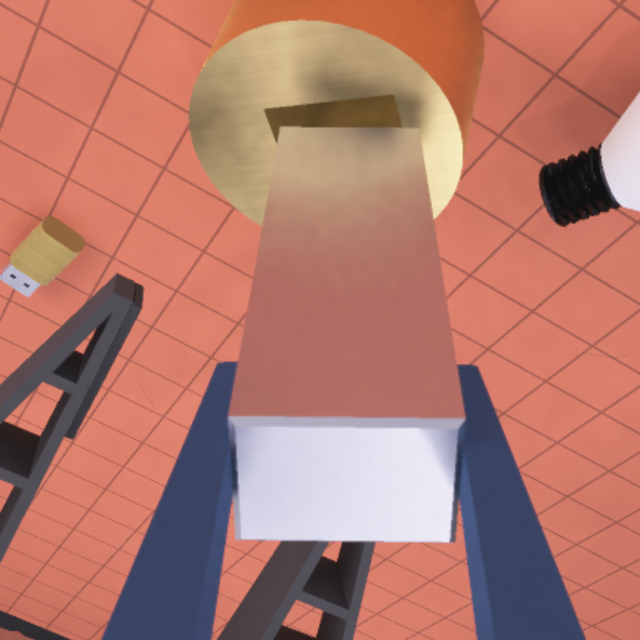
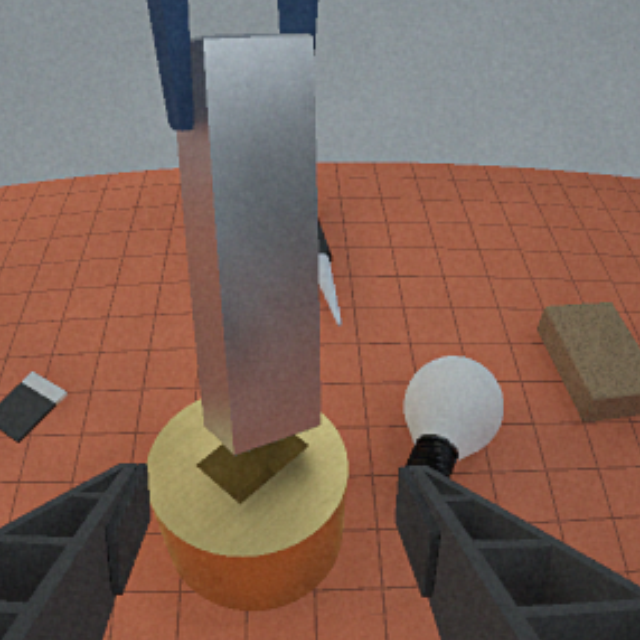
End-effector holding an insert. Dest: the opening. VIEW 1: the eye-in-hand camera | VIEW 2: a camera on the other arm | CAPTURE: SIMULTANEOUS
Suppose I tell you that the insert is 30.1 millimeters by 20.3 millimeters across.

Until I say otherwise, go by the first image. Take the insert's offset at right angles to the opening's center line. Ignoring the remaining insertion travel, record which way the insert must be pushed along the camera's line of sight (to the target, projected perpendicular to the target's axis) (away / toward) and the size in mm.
Away, 1.6 mm

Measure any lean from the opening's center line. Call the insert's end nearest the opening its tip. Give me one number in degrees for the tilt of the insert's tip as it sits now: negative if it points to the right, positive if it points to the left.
+5°

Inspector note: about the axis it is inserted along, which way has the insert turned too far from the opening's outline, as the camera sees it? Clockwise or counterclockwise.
clockwise

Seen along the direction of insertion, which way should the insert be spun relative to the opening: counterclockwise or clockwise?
It should be spun counterclockwise.

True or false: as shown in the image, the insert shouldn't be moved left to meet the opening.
False

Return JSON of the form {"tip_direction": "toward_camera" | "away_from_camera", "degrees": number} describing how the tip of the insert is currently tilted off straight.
{"tip_direction": "away_from_camera", "degrees": 21}

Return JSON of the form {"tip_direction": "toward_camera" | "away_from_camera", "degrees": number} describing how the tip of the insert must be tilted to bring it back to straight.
{"tip_direction": "toward_camera", "degrees": 21}
